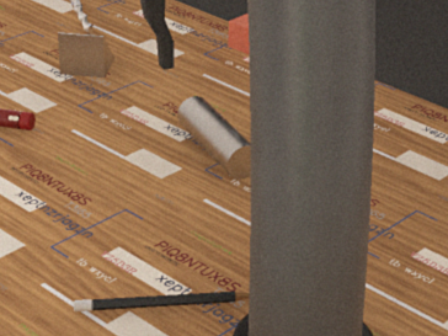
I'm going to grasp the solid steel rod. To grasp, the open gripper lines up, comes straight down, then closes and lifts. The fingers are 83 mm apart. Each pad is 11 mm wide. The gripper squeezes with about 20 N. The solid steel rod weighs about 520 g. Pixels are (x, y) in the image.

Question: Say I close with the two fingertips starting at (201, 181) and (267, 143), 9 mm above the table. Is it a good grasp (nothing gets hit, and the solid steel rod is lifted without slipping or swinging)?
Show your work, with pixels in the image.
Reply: Way in: clear.
The fingers overlap it by 21 mm from their tips.
Width at the pads: 37 mm
Once gripped, the pads press on it about 20° from head-on.
Weight: about 520 g
Center of mass: (217, 136), 34 mm horizontally from the middle of where it's gripped
That's more twist than the pads can resist.
Answer: No.
